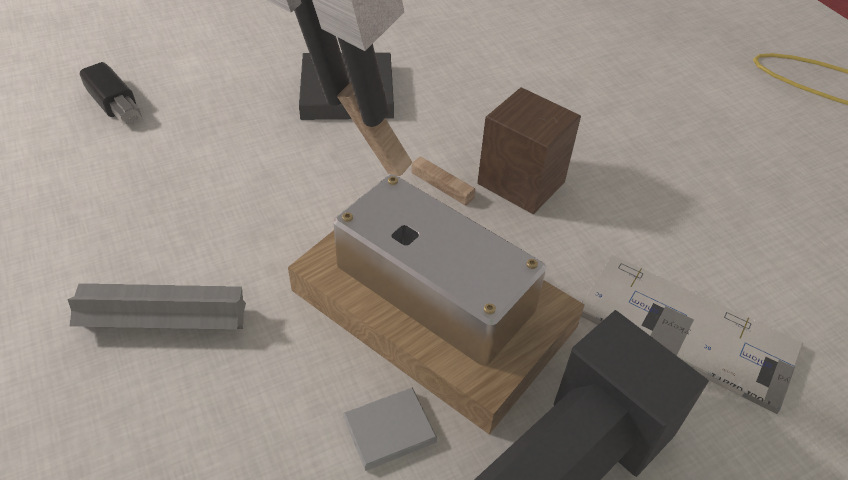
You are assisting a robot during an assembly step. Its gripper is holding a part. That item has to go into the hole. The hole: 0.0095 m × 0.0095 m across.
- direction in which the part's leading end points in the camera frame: [0.44, 0.65, 0.62]
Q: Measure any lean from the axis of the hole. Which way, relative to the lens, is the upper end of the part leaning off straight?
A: Away from the lens
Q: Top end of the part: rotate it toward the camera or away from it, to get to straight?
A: Toward
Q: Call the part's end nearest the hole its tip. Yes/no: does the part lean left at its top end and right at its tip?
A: yes
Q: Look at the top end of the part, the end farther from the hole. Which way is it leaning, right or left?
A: Left
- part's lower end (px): (400, 167)
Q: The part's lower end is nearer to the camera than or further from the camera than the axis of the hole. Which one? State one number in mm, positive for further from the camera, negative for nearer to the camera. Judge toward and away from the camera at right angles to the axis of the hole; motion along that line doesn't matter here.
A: -3.4
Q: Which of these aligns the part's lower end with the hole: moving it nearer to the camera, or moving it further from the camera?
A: further
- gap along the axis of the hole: 41.8 mm
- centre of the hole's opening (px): (405, 234)
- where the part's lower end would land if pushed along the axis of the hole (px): (399, 240)
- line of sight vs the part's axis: 57°
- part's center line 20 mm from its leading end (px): (375, 128)
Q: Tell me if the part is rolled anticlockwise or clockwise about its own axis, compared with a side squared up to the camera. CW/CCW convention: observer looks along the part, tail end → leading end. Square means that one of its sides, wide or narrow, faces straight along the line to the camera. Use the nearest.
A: anticlockwise
